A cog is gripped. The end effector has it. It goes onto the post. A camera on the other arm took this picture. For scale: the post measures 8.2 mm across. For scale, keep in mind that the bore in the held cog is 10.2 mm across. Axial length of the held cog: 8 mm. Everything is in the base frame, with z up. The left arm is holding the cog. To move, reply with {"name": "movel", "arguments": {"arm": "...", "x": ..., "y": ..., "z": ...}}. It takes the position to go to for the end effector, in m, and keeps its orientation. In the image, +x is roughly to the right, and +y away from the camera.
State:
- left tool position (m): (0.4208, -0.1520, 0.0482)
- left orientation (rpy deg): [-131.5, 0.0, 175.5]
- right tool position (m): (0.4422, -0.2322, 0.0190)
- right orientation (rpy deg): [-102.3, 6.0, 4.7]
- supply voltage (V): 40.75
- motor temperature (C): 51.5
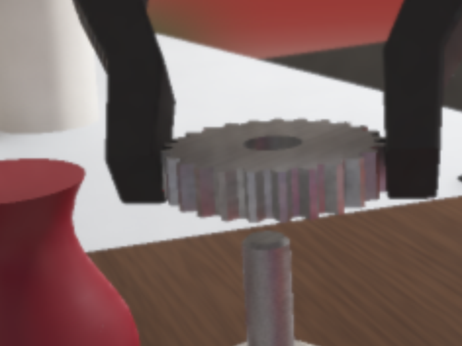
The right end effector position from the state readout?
(0.4422, -0.2322, 0.0190)
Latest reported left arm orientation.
[-131.5, 0.0, 175.5]
